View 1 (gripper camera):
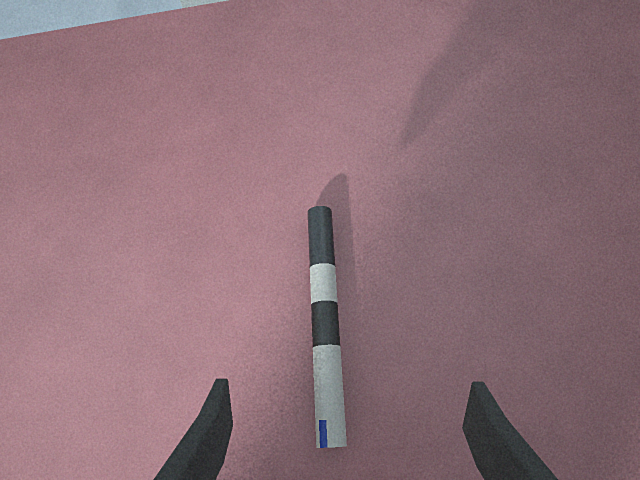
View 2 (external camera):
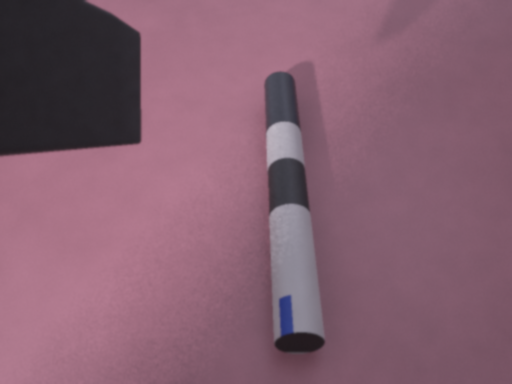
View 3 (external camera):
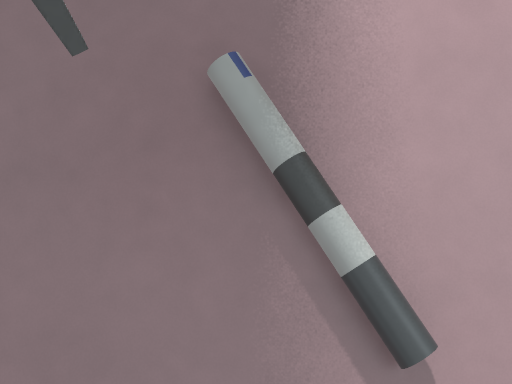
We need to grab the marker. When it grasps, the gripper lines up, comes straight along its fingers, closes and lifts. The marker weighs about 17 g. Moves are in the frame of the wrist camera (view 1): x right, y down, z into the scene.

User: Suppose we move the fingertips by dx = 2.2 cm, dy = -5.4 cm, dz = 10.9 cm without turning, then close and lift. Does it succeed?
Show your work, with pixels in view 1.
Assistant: Open fingertips: (304, 247) and (440, 248)
Their height above the table: 1.5 cm
Way in: clear.
The fingers overlap it by 1.5 cm from their tips.
Width at the pads: 1.6 cm
Once gripped, the pads press on it about 15° from head-on.
Weight: about 17 g
Center of mass: (324, 314)
The pads can hold that.
Answer: Yes
